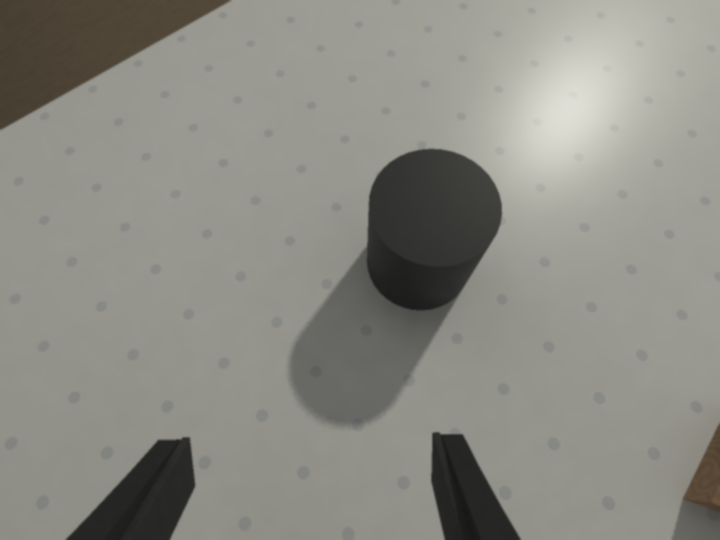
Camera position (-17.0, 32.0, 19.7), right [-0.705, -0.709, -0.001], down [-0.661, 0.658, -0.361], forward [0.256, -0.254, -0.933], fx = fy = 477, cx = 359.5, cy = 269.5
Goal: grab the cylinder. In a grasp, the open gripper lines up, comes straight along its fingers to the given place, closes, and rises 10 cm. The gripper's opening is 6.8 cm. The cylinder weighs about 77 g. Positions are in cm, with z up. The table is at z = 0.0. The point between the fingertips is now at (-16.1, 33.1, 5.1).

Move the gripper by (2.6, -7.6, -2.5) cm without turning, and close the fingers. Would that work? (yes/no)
yes

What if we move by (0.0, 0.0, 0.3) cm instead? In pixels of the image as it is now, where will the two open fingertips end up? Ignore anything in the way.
(190, 461) and (432, 456)

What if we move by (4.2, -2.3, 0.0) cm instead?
(170, 307) and (382, 304)

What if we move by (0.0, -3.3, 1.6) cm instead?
(270, 370) and (520, 366)

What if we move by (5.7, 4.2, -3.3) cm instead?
(32, 429) and (222, 425)

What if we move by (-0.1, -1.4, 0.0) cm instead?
(234, 425) and (466, 421)
